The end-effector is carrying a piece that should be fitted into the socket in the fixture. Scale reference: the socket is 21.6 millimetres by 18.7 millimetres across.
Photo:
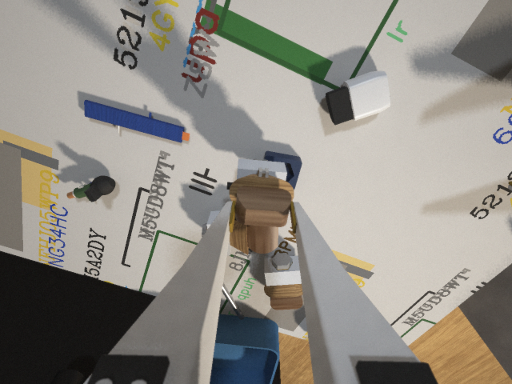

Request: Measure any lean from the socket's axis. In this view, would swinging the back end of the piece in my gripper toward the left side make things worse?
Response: No

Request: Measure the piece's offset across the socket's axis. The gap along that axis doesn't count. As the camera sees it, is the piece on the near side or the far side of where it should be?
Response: the near side

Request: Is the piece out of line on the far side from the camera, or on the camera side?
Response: On the camera side, 5.3 mm.

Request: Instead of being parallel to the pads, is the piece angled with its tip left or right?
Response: left

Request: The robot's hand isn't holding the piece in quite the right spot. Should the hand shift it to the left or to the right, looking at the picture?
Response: It should shift it to the right.

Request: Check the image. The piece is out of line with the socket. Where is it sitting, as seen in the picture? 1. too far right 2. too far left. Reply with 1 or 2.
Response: 2

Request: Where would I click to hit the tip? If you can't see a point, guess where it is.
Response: [259, 168]

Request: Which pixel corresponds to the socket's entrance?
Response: [280, 173]

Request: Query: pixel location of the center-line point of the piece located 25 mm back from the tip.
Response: [261, 185]

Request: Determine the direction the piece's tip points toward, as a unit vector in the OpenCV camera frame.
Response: [-0.02, -0.50, 0.86]

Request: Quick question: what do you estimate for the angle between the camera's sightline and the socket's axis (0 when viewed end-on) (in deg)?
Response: 25.9

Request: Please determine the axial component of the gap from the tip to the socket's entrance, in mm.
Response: 1.3

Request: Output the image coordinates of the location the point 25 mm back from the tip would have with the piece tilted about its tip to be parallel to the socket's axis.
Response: [259, 184]

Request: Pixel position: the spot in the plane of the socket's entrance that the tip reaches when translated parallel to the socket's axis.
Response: [259, 168]
